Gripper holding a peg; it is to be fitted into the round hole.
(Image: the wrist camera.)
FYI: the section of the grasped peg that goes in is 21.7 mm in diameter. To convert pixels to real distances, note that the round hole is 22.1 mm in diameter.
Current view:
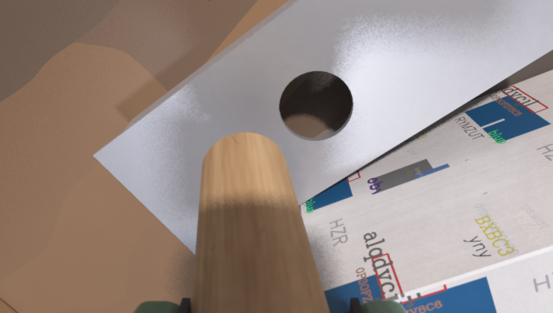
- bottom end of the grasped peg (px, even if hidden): (244, 167)
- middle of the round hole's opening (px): (316, 107)
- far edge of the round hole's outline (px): (316, 140)
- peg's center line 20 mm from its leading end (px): (248, 210)
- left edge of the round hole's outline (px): (279, 109)
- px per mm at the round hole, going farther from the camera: 3.2
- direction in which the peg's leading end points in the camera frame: [-0.12, -0.43, 0.89]
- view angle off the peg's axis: 28 deg
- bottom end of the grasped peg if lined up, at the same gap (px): (324, 137)
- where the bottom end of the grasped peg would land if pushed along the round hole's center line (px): (248, 133)
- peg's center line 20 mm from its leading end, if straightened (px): (239, 210)

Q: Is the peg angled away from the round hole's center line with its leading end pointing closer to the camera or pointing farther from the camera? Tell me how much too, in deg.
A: 0 deg

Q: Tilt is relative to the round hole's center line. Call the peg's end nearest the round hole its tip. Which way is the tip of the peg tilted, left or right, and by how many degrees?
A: Left, 6 degrees

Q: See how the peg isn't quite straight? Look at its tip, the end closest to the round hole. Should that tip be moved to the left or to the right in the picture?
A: Right

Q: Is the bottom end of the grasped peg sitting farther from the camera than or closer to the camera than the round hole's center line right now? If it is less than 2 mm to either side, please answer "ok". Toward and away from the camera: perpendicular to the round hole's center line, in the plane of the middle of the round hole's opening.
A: farther

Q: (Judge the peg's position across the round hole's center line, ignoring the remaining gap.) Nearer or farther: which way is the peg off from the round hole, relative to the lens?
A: Farther
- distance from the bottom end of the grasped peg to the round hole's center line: 22.0 mm
